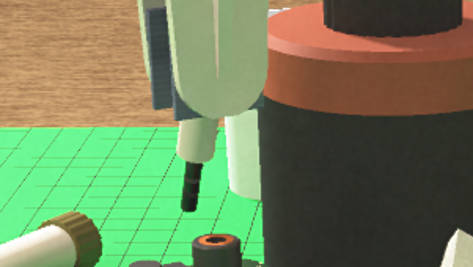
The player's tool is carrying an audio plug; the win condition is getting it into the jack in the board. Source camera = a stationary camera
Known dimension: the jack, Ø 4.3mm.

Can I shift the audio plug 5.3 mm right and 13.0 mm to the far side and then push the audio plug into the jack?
Not yet. That move goes the wrong way. Swing the audio plug's upper end 8.8° left and 16.6° to the far side, pivoting on its bottom. Move the audio plug 5.3 mm right and 13.0 mm to the near side. Then slide it straight in.
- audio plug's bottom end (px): (188, 209)
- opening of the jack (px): (216, 240)
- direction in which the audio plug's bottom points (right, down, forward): [-0.18, 0.78, 0.60]
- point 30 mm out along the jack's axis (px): (208, 94)
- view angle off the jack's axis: 71.6°
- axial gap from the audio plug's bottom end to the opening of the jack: 2.6 mm
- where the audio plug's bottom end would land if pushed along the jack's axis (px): (189, 221)
